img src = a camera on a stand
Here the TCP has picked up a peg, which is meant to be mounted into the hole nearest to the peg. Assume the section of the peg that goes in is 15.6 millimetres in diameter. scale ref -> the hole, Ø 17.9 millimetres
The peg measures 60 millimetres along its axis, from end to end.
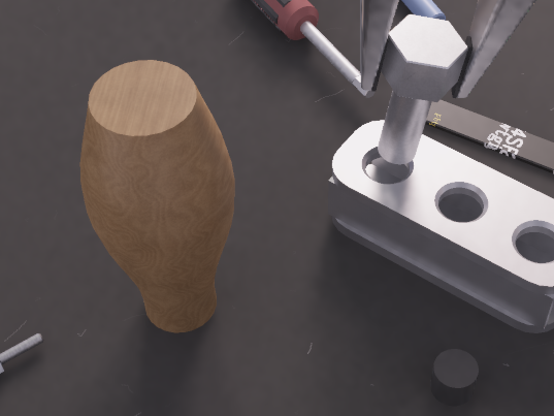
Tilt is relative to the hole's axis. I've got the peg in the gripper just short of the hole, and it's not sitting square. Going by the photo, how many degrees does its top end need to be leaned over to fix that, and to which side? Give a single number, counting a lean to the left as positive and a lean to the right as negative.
8°

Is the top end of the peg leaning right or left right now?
Right

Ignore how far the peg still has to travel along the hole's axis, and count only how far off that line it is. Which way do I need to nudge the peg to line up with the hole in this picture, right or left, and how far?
Left, 2.8 mm

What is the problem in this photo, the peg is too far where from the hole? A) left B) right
B

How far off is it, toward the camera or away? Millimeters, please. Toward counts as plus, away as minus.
-4.3 mm
